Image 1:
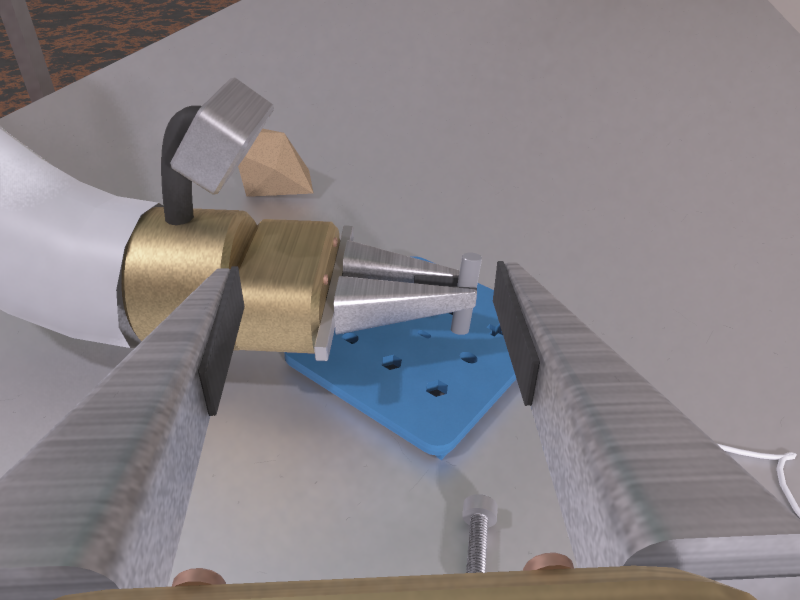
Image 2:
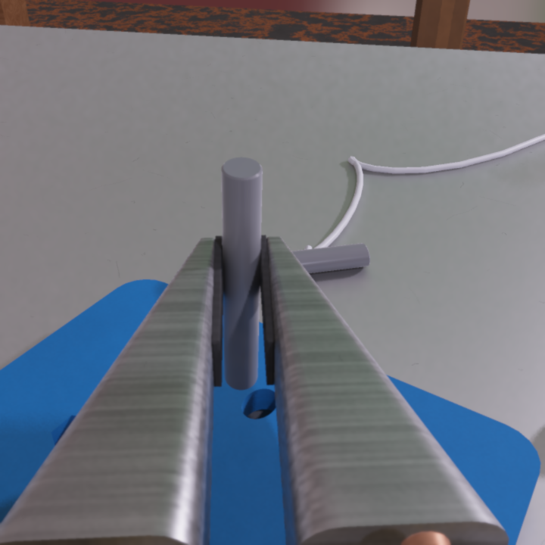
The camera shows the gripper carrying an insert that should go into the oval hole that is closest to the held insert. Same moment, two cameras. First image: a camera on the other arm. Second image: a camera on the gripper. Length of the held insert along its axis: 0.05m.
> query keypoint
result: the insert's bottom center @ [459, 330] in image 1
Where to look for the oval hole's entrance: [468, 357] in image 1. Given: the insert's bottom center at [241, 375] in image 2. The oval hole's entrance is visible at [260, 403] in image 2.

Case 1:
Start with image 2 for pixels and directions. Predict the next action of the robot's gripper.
Tilt the insert's tail end 3 degrees toward the viewer, pivoting on its bottom. Twist it 35 degrees clockwise, as seen from its tail end. Move the insert 4.4 mm to the right and 6.3 mm away from the viewer. Then push it straight in.
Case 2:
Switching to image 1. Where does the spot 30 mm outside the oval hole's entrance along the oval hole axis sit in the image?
[473, 316]
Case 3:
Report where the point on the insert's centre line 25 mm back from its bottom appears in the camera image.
[465, 295]
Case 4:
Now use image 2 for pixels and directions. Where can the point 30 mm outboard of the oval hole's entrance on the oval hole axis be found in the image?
[260, 308]
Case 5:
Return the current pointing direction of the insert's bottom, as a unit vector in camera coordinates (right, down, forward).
[-0.03, 0.84, 0.54]
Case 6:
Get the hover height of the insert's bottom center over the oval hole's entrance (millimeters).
15.8
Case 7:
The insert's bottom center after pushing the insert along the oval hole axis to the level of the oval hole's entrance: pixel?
[242, 423]
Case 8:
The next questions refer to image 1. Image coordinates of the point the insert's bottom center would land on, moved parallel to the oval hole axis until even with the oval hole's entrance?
[457, 351]
